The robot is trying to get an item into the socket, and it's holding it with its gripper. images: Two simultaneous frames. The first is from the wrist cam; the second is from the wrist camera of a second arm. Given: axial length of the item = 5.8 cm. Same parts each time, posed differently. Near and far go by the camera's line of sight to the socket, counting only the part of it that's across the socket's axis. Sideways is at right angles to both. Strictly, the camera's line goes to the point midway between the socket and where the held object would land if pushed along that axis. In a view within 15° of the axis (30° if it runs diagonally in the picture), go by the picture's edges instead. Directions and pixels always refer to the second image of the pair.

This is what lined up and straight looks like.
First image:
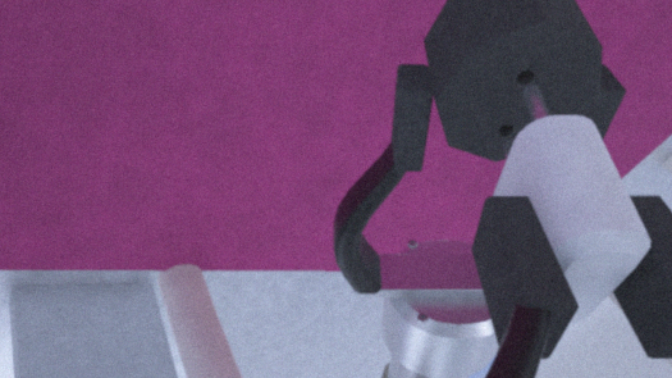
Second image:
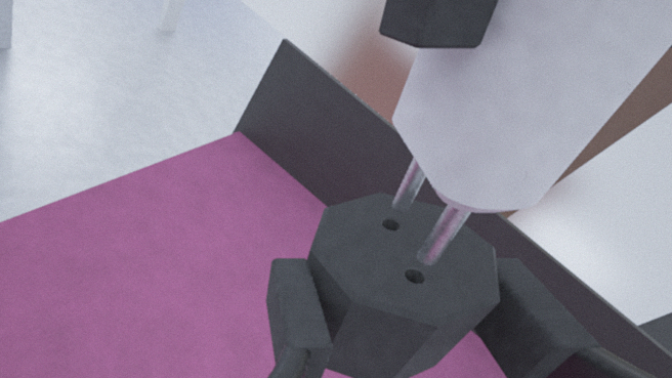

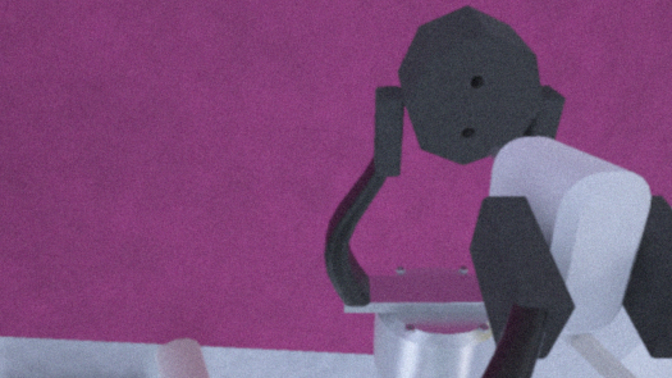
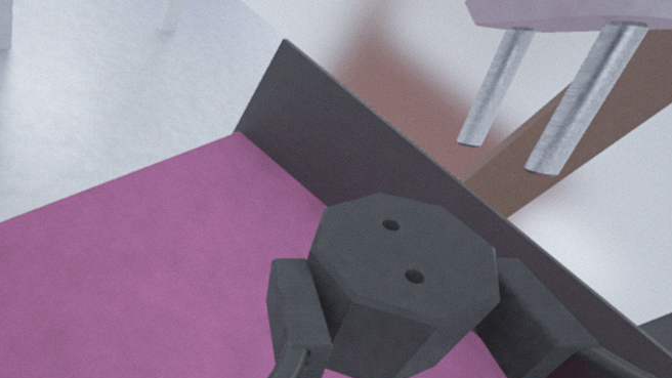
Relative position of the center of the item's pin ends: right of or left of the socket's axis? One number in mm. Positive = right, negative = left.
+6.7
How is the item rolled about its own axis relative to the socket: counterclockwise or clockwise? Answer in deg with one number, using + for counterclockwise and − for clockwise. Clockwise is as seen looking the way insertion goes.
0
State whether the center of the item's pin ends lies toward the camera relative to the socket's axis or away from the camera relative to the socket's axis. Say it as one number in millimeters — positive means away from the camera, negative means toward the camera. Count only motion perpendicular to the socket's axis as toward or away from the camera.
-7.2
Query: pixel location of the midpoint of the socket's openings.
(402, 248)
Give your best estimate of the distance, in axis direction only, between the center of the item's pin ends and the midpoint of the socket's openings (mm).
31.6 mm
